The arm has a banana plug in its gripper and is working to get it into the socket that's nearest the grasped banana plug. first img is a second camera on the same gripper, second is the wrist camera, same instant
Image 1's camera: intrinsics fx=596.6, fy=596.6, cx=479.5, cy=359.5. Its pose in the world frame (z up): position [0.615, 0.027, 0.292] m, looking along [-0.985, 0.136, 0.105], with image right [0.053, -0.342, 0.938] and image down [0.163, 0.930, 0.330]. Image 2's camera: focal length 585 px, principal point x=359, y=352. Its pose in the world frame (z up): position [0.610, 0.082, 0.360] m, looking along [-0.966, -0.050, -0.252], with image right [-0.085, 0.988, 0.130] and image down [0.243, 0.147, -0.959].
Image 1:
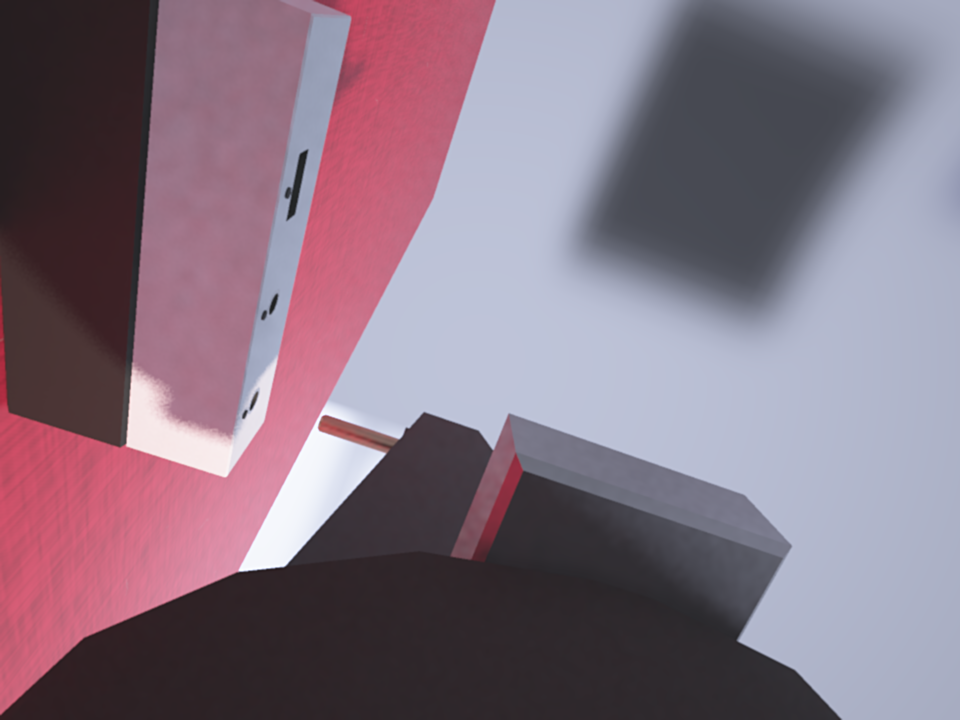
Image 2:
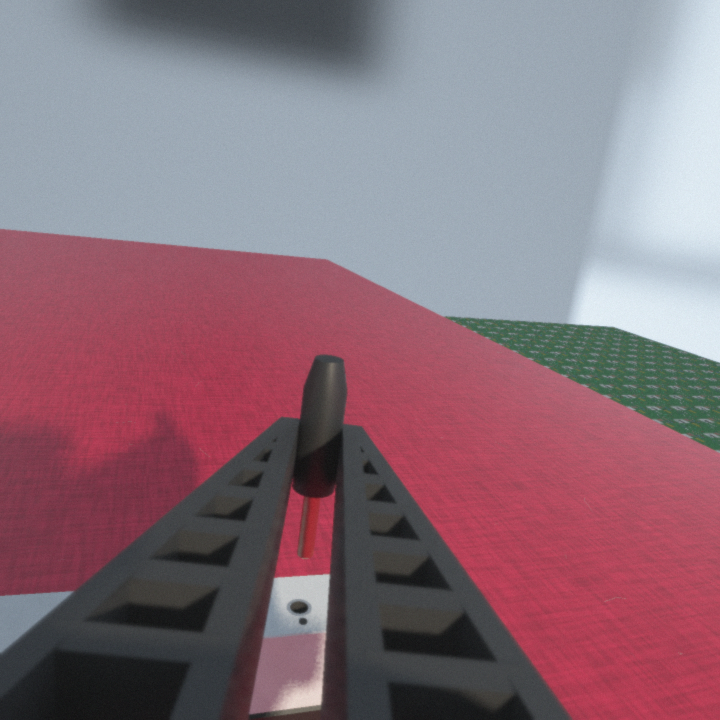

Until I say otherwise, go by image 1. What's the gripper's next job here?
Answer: It's lined up and straight, so guide it straight in.

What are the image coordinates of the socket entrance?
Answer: x=253, y=400

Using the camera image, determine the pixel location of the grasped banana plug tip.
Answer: x=319, y=422

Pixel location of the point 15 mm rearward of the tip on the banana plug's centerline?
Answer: x=385, y=443

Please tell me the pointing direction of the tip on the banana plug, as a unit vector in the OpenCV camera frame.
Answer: [-0.94, -0.33, -0.10]

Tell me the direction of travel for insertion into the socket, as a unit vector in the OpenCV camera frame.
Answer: [-0.94, -0.33, -0.10]

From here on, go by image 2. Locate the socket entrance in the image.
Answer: x=299, y=607

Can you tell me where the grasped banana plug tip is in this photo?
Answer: x=304, y=555

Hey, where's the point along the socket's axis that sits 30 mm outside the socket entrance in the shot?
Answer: x=312, y=497

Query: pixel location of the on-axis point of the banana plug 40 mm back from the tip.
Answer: x=324, y=397

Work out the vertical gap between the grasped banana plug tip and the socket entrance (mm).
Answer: 14.6 mm

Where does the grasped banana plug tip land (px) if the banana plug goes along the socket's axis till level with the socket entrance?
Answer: x=298, y=607

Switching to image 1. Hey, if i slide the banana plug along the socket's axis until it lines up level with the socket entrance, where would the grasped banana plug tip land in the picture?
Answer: x=253, y=400

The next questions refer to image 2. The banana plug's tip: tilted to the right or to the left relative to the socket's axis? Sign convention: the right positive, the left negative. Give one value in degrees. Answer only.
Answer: 0
